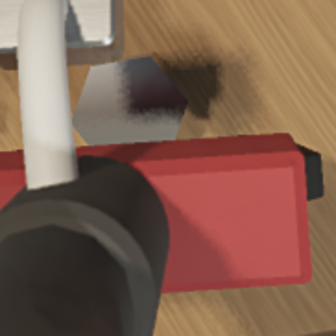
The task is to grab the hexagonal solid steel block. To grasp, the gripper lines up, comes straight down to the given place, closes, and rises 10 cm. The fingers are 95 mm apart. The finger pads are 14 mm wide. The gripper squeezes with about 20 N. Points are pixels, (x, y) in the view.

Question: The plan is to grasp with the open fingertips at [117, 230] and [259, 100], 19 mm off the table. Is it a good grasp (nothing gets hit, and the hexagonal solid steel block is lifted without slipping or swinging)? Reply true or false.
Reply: false
